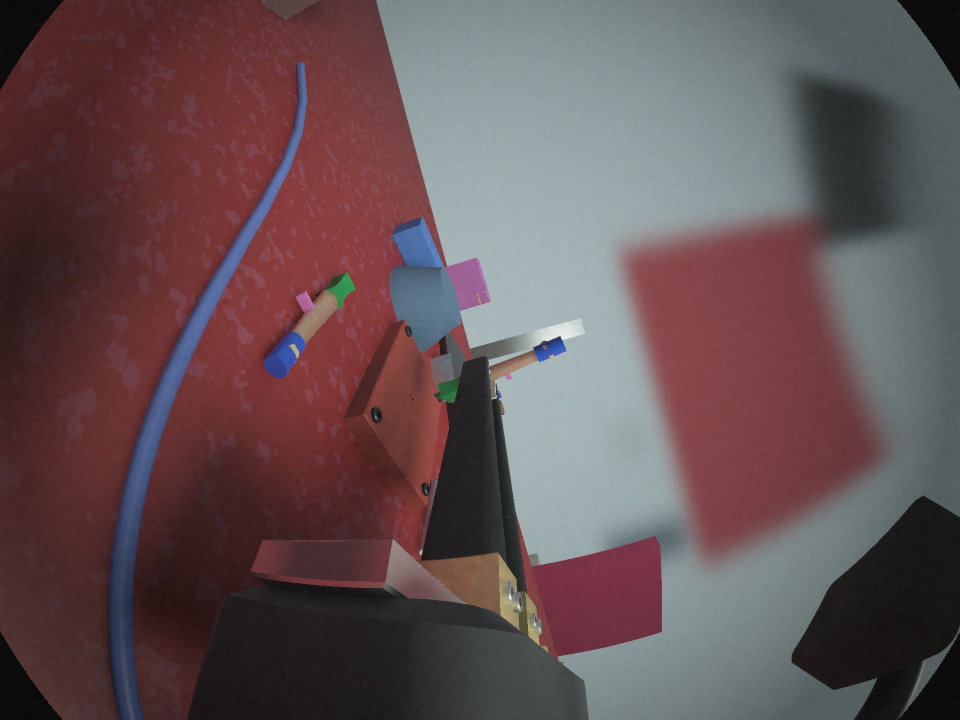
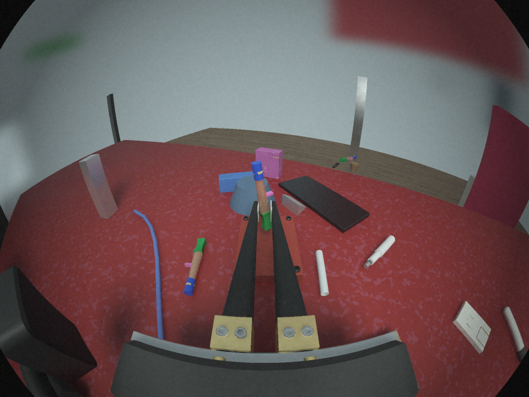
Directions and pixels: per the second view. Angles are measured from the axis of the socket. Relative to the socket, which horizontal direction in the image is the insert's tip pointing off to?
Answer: Right
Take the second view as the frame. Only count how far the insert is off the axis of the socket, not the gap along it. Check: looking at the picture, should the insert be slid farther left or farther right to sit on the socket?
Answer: Farther left
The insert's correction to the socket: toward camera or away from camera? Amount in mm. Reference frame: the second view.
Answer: Toward camera, 1 mm.
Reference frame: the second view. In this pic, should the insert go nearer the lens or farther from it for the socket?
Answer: Nearer
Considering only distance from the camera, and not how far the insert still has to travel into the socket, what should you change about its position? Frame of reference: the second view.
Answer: Move it closer to the camera
